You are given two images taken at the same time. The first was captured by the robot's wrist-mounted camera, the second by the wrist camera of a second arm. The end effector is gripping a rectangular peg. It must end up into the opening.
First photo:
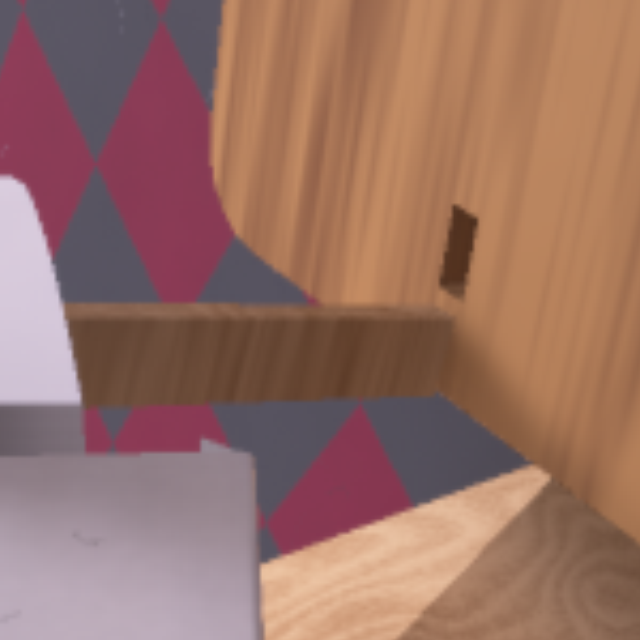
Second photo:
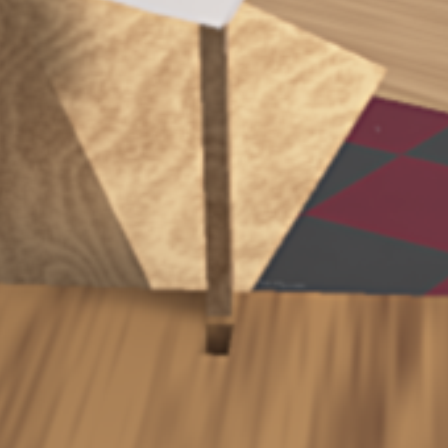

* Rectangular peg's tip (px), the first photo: (436, 350)
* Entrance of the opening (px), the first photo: (458, 253)
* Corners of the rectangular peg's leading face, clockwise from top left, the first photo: (437, 305), (458, 318), (435, 395), (415, 382)
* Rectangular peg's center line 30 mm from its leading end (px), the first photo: (178, 354)
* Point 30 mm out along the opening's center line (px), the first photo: (185, 301)
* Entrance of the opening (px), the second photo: (216, 339)
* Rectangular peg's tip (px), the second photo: (220, 299)
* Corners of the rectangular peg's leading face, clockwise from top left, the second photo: (210, 281), (234, 281), (231, 317), (207, 317)
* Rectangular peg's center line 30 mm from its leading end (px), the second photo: (215, 102)
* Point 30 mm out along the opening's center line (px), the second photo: (214, 119)
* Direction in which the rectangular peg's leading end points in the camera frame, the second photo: [0.01, 0.87, 0.49]
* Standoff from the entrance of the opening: 1 mm
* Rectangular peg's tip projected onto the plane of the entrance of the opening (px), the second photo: (221, 304)
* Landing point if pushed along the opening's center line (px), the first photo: (443, 349)
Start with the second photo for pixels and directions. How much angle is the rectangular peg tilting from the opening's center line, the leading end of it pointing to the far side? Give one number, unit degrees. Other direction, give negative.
10
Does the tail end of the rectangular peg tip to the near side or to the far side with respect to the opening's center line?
Near side
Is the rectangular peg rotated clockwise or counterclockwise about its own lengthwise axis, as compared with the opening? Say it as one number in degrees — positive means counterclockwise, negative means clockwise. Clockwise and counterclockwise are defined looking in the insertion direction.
3
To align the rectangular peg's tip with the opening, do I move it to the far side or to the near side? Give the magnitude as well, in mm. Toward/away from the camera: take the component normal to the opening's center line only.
Near side, 10 mm
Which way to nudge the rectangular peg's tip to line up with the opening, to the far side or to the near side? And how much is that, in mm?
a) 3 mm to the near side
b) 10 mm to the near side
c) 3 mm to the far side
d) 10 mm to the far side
b
